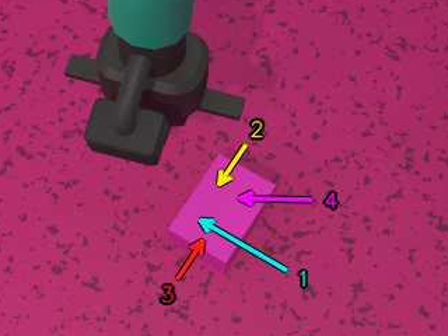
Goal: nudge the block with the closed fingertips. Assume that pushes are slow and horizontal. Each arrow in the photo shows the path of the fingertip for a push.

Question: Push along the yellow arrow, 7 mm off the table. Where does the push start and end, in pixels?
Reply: From (245, 145) to (219, 184)

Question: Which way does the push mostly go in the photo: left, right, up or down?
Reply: down

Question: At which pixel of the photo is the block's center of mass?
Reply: (221, 213)

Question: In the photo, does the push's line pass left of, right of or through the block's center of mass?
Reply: Left of it

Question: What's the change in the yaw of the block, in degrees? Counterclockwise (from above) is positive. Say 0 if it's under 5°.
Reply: 18
